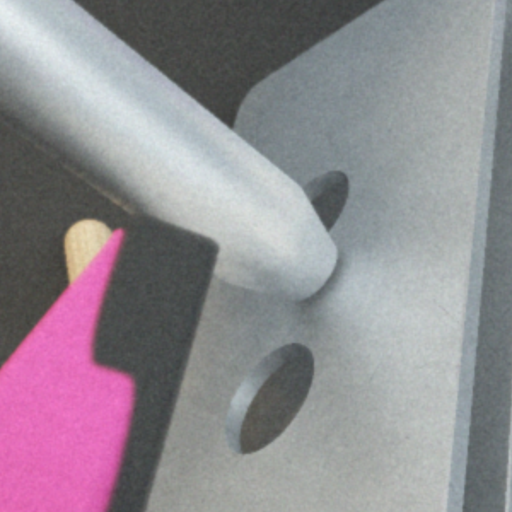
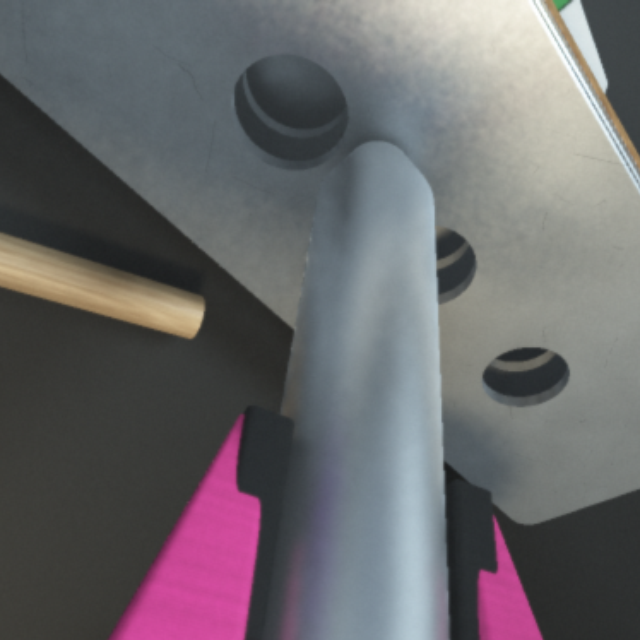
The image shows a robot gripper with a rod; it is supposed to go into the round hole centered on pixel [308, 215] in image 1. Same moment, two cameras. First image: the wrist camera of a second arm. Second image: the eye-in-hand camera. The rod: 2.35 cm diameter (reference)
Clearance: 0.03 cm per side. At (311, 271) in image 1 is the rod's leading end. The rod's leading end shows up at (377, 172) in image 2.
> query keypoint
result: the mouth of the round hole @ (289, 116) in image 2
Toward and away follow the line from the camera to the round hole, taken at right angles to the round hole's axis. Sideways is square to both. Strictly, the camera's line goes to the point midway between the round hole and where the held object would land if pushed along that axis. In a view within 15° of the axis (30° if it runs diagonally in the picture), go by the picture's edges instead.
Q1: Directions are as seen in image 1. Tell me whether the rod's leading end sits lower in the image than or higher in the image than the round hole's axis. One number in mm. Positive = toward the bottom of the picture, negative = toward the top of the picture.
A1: 8.7
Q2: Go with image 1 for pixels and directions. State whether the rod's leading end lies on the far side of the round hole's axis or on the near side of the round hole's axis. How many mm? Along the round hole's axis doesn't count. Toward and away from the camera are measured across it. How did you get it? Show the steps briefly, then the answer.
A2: Image 1: tip at (311, 271), round hole at (308, 215)
Image 2: tip at (377, 172), round hole at (289, 116)
Let g be the gap along the axis, d the offset away from image 1's camera, and s the offset downward in image 1
s ≈ 8.7 mm
In image 1 it looks -7.6 mm out along the axis: 0.9 g + 0.44 d - 0.01 s = -7.6
In image 2 it looks 20.7 mm across the axis (right is positive): -0.98 d + 0.18 s = 20.7
Solving: g = 1.2 mm, d = -19.5 mm
So: near side, 19.5 mm
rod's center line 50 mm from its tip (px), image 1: (112, 119)
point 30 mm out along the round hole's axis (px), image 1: (202, 131)
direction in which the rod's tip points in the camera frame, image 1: [0.62, 0.53, 0.58]
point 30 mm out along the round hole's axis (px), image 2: (269, 195)
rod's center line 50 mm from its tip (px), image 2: (366, 329)
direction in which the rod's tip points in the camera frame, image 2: [0.06, -0.75, 0.66]
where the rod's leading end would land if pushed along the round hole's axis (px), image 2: (377, 169)
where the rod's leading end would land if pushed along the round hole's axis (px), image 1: (316, 275)
